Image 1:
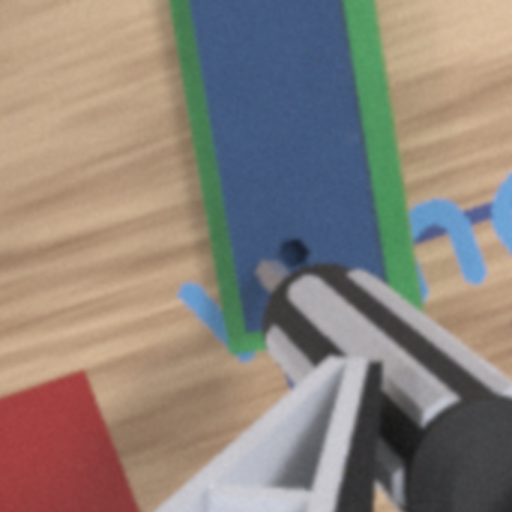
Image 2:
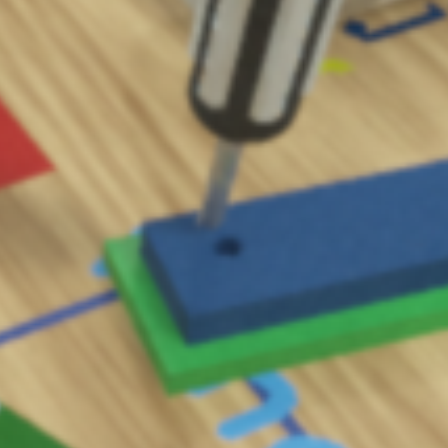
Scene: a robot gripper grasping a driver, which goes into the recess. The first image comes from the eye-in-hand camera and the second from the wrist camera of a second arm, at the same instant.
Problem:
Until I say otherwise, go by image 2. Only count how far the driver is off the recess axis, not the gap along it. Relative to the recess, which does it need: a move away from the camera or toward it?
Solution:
toward
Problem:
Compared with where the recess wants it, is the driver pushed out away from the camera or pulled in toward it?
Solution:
Pushed out
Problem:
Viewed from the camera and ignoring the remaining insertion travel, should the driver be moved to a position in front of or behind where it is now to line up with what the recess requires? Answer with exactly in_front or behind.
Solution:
in_front
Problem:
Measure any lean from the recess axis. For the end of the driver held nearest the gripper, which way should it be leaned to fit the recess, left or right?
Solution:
left
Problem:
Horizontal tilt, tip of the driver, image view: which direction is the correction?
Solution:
Right
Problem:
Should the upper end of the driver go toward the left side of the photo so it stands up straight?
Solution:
Yes
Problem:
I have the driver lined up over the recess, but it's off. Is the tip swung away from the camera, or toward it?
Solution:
Away from the camera.
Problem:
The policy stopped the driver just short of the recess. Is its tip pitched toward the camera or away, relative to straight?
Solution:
Its tip is pitched away from the camera.
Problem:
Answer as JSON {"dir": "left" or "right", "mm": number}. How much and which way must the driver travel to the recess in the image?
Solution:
{"dir": "right", "mm": 3}
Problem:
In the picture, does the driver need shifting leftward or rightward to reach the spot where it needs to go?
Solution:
It needs shifting rightward.
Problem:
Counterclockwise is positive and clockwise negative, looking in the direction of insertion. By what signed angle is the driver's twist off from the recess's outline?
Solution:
-13.0°
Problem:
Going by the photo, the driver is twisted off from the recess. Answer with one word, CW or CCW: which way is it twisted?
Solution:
CW
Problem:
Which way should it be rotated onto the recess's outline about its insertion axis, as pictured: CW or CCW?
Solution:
CCW
